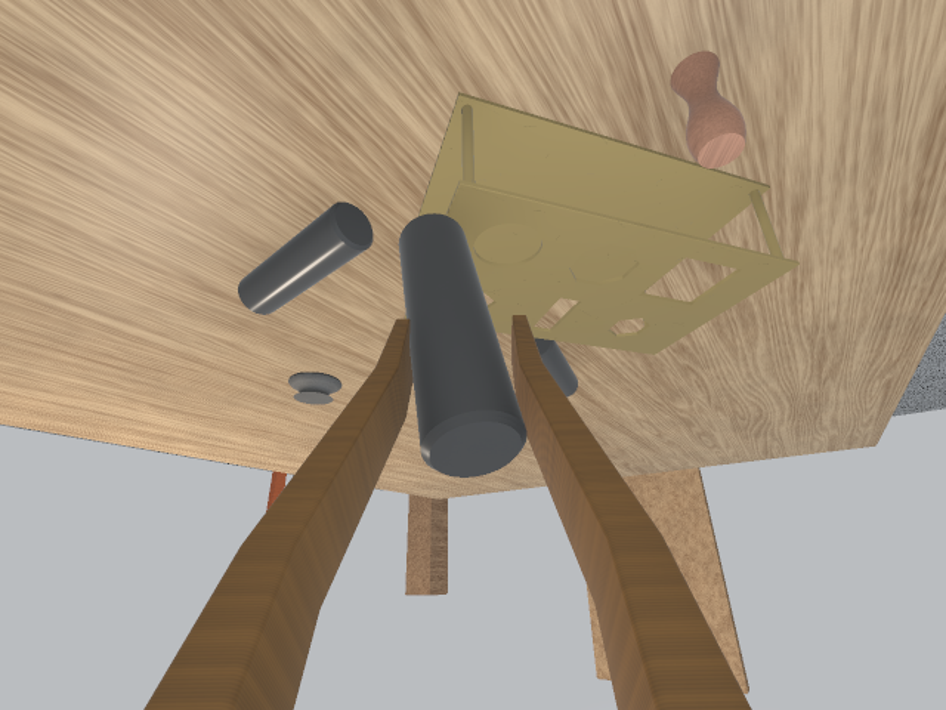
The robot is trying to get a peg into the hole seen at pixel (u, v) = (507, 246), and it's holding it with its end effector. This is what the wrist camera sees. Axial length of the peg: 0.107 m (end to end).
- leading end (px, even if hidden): x=432, y=242
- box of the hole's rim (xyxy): [473, 223, 542, 267]
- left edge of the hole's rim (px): x=473, y=247
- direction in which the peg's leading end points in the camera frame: [-0.17, -0.68, 0.71]
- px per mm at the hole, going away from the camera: 1.4
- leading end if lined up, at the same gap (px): x=508, y=258
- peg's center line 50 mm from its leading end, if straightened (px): x=430, y=347
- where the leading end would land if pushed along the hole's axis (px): x=432, y=230
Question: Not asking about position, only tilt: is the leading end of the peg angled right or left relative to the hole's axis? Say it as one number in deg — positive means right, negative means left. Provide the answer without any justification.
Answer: -9
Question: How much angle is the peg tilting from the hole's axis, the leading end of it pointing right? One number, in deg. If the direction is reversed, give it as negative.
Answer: -9
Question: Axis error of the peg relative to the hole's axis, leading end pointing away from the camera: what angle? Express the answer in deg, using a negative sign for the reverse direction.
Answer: 21
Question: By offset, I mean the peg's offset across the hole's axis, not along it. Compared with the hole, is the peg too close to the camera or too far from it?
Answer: Too close
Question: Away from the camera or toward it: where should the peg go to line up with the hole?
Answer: Away from it
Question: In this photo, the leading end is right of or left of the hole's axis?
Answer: left
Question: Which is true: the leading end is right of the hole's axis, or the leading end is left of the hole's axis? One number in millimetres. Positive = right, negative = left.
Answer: -33.4
